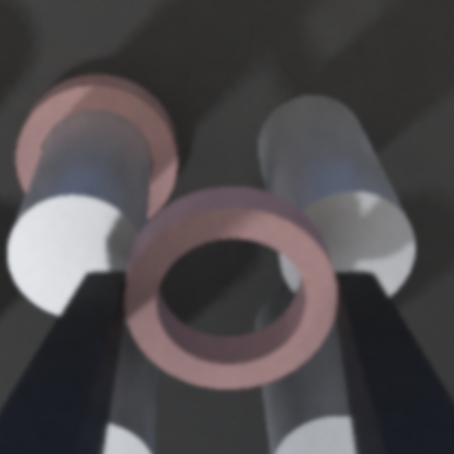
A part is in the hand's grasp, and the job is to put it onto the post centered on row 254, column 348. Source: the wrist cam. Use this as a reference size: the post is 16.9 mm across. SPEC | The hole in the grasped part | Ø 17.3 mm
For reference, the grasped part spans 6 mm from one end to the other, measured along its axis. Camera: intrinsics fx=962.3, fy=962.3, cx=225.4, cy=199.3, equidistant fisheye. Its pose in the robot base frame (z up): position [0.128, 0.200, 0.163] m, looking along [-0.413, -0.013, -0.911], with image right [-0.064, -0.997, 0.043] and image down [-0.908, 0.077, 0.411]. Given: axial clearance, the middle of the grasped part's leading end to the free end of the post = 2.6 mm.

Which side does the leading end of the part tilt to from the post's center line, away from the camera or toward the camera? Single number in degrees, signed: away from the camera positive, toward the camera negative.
-1.6
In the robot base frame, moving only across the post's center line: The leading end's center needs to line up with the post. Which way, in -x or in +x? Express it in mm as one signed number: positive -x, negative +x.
-0.5
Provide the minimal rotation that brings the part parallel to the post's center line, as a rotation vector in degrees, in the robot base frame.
[0, 2, 0]
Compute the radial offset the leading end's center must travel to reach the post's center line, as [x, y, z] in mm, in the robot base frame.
[0.5, -14.9, 0.0]
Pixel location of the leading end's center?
[229, 277]
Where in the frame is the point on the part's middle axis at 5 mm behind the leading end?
[231, 299]
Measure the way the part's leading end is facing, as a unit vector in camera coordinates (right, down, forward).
[-0.04, -0.44, 0.90]
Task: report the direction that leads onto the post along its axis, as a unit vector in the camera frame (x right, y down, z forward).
[-0.04, -0.41, 0.91]
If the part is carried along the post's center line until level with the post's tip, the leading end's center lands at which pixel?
[228, 267]
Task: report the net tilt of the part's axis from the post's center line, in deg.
1.6 degrees
